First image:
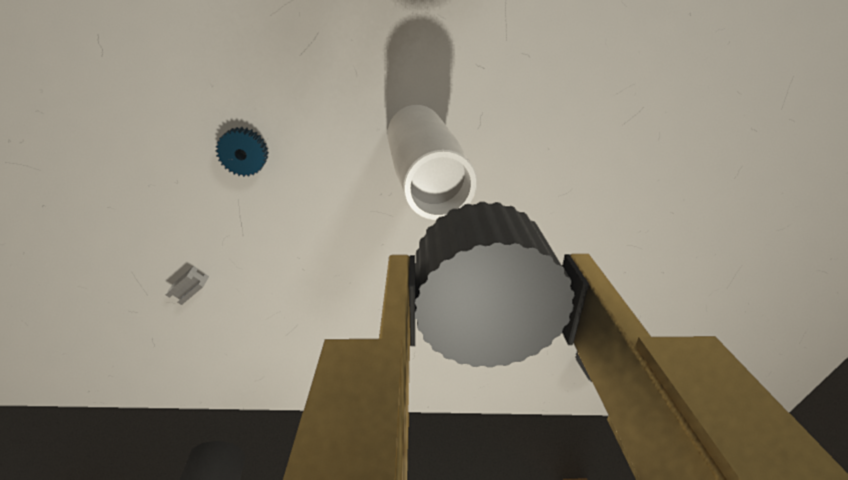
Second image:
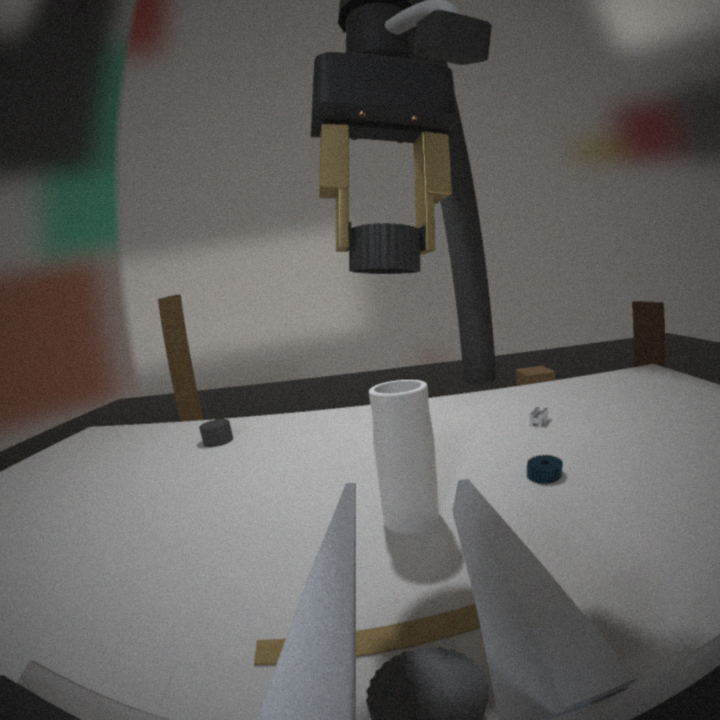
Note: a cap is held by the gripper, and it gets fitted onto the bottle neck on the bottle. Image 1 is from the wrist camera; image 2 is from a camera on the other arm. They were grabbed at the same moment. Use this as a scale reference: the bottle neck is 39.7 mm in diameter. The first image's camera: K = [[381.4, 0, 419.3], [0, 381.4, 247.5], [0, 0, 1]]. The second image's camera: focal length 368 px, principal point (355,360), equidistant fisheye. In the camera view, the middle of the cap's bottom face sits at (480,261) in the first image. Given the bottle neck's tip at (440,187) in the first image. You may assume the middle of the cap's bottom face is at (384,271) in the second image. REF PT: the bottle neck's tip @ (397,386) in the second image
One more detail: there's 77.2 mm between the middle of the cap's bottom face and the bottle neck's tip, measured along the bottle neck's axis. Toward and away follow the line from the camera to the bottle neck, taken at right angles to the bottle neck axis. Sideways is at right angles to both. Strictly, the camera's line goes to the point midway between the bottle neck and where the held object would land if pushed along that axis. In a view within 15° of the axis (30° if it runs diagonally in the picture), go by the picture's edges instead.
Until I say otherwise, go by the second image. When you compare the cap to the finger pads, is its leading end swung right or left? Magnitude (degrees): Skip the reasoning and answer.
0°
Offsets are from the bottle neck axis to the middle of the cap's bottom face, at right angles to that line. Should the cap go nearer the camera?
No
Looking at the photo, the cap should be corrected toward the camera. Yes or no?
No
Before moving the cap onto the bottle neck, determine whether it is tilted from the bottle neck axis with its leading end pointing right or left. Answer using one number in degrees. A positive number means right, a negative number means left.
-7
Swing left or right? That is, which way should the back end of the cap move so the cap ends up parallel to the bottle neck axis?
left
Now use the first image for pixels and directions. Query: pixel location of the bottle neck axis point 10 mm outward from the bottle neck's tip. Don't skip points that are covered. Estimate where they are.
(444,194)
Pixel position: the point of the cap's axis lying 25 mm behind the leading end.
(492,307)
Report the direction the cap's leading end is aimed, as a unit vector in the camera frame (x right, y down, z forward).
[-0.01, -0.50, 0.86]
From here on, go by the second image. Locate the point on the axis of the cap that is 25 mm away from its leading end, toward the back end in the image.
(384,233)
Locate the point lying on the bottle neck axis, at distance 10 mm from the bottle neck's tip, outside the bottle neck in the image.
(396,372)
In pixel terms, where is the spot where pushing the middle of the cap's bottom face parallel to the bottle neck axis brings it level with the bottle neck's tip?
(399,387)
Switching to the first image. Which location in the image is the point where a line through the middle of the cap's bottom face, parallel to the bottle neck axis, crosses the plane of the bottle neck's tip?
(440,181)
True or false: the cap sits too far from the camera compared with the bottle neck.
False
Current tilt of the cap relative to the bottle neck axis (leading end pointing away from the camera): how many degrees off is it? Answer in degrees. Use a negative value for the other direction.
4
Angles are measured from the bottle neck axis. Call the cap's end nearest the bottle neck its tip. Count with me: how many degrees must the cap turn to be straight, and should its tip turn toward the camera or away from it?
4 degrees, toward the camera.
